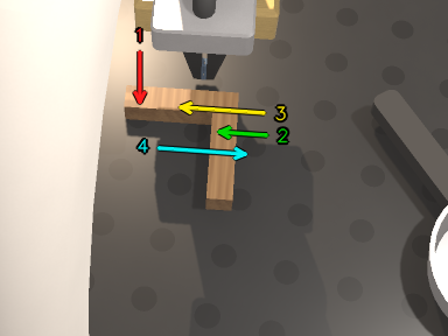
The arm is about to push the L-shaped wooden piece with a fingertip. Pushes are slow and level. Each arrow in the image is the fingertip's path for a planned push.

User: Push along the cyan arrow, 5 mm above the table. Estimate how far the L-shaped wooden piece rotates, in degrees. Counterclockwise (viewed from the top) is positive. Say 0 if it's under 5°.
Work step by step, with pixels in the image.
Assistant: The push goes from (159, 148) to (244, 154).
In the image, it goes mostly right.
The center of mass is at (199, 130).
The push's line passes below the center of mass.
Pushing right, below the center of mass, turns it counterclockwise.
Answer: 18
